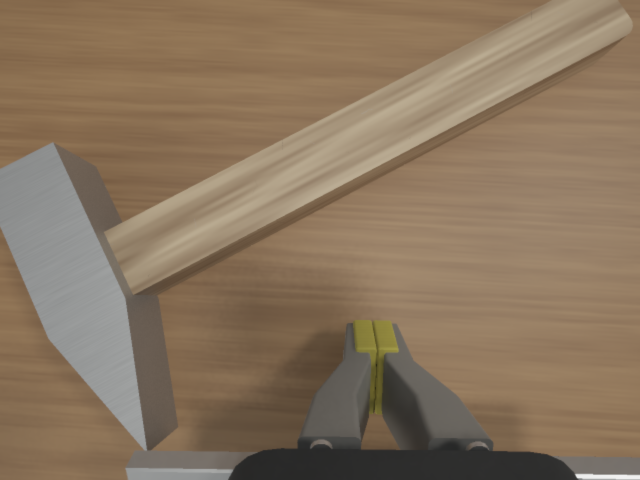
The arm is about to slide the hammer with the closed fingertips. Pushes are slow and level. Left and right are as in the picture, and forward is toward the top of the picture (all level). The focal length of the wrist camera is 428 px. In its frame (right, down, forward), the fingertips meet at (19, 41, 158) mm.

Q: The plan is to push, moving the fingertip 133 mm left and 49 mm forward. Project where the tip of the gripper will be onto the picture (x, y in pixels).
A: (27, 221)

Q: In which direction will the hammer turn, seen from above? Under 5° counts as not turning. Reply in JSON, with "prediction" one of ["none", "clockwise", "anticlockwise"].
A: {"prediction": "anticlockwise"}
